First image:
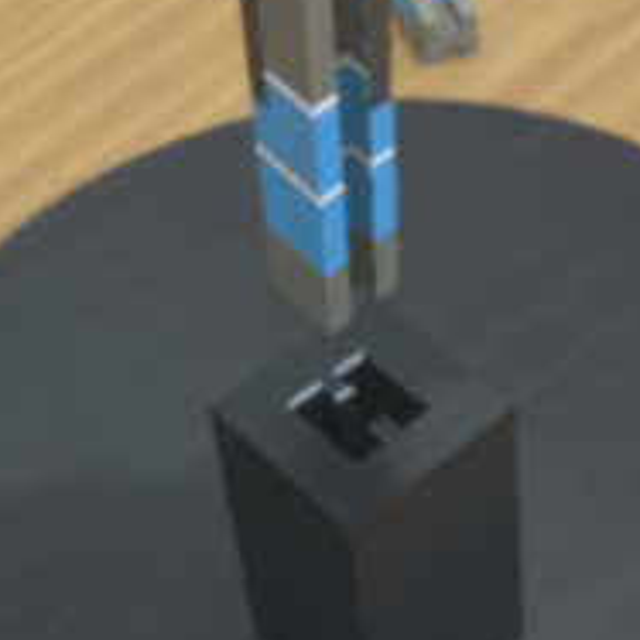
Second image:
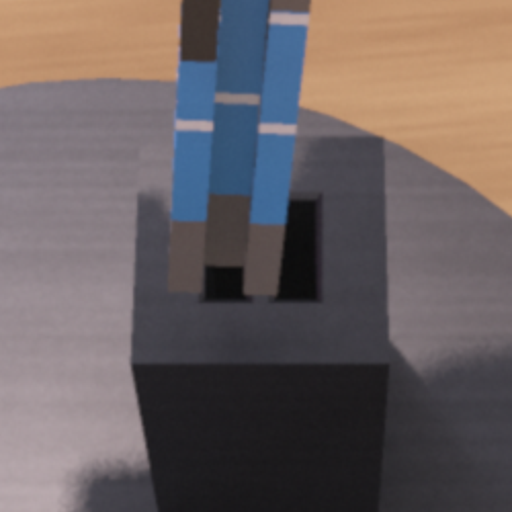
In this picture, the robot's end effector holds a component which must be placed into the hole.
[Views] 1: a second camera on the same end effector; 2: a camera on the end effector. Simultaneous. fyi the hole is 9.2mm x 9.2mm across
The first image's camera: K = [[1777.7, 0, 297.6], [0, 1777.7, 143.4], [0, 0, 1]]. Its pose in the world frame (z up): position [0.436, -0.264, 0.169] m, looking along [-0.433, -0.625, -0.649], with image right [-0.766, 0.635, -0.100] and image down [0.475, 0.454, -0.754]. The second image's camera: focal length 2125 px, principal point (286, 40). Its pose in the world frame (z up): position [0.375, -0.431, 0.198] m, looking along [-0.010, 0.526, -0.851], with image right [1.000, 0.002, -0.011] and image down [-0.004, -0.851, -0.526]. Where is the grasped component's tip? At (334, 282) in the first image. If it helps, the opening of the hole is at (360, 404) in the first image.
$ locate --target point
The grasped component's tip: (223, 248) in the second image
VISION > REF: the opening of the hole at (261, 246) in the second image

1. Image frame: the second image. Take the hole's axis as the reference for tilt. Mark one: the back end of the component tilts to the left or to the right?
right

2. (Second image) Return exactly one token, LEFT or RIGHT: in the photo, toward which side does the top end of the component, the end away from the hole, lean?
RIGHT

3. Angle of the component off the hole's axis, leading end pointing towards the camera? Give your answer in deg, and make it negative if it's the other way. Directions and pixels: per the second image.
9

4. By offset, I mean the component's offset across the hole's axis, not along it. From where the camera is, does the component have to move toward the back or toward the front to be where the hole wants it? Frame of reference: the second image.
back

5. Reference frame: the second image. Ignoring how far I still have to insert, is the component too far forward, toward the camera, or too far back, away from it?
It's too far forward.
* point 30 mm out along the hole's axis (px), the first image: (332, 167)
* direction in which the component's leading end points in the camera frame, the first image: [0.06, 0.63, 0.77]
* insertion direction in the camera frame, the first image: [0.10, 0.75, 0.65]
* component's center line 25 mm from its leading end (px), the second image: (240, 34)
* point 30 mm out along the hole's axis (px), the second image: (251, 56)
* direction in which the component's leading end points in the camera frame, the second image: [-0.07, 0.66, 0.75]
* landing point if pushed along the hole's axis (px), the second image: (227, 306)
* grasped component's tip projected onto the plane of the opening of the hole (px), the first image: (344, 359)

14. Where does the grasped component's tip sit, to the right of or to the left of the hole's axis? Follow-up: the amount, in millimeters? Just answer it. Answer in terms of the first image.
left, 1.0 mm

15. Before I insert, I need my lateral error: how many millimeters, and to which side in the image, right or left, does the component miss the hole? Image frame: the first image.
1.0 mm, left
